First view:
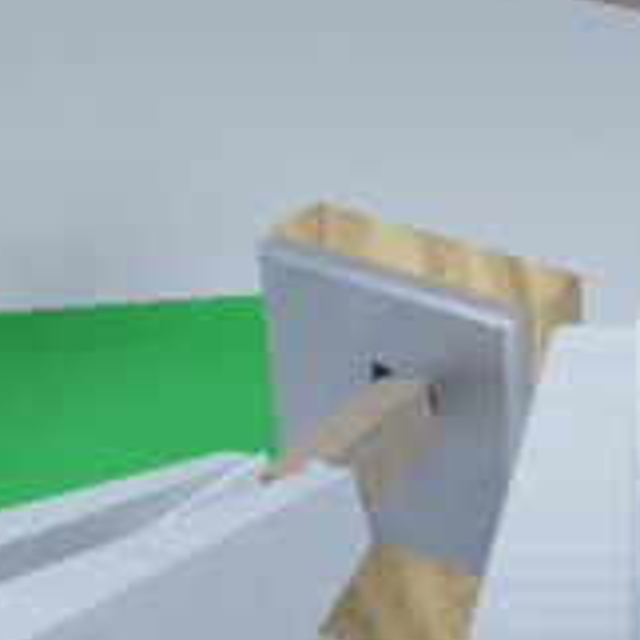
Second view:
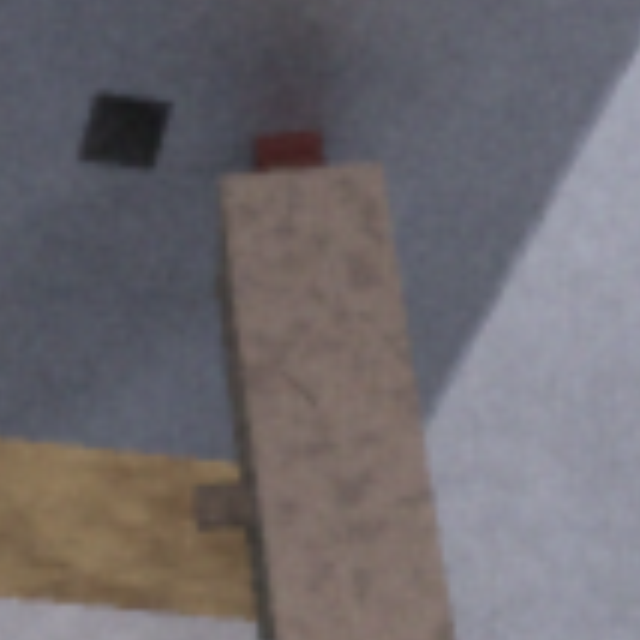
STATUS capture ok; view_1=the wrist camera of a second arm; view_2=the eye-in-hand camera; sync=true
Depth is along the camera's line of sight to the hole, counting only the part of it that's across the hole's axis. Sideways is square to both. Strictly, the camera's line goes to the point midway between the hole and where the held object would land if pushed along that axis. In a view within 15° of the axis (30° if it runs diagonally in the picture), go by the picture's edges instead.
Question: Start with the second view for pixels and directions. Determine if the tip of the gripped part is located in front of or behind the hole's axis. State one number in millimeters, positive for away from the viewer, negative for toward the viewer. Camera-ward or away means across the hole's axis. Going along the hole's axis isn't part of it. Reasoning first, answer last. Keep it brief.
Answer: The second view: tip at (285, 160), hole at (124, 132)
The first view: tip at (426, 397), hole at (382, 380)
Let g be the gap along the axis, d the offset away from the second view's camera, and s the offset to the right in the second view
s ≈ 9.6 mm
In the second view it looks 1.5 mm out along the axis: 0.78 g + 0.63 d - 0.03 s = 1.5
In the first view it looks 6.5 mm across the axis (down is positive): 0.89 d + 0.47 s = 6.5
Solving: g = 0.5 mm, d = 2.2 mm
So: 2.2

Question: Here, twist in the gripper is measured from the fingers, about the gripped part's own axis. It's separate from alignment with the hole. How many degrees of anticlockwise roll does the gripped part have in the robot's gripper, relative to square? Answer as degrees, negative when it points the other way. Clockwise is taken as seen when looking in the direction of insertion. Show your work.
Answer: Across its tip, its midline runs from (253, 162) to (318, 157)
Square in the fingers, that would run from (253, 162) to (318, 157)
So it's rolled about 0°
So: 0

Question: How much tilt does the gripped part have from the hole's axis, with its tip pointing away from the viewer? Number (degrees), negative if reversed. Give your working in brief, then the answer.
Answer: If it were straight, the gripped part would be seen about 52° from end-on
It's seen about 53° from end-on
Its rear end leans 53 - 52 = 1° away from the viewer, so its tip points toward the viewer
So: -1

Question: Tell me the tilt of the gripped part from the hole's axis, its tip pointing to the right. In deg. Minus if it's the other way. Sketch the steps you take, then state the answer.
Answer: Tip at (285, 160)
30 mm back along its center line: (347, 607)
If it were straight, that would be at (296, 604)
The difference has a component of 51.3 px to the right
At about 18.09 px/mm, that's 51.3 / 18.09 = 2.8 mm
Its rear end leans asin(2.8 / 30) = 5° that way, so its tip points to the left
So: -5

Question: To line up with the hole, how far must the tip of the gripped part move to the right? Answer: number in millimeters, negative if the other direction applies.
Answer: -9.6

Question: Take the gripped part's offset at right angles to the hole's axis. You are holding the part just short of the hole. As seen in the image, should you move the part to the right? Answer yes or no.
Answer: No
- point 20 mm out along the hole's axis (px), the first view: (306, 429)
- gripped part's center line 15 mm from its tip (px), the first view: (378, 437)
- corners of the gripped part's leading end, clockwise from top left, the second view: (254, 133), (320, 127), (315, 185), (252, 191)
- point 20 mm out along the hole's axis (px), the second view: (122, 422)
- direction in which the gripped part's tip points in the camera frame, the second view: [-0.10, -0.93, 0.35]
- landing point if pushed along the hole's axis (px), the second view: (285, 155)
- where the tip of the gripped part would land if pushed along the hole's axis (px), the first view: (427, 396)

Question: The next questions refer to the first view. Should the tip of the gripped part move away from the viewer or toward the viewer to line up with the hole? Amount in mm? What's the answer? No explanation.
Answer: 7.3 mm away

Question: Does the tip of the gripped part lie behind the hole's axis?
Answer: no
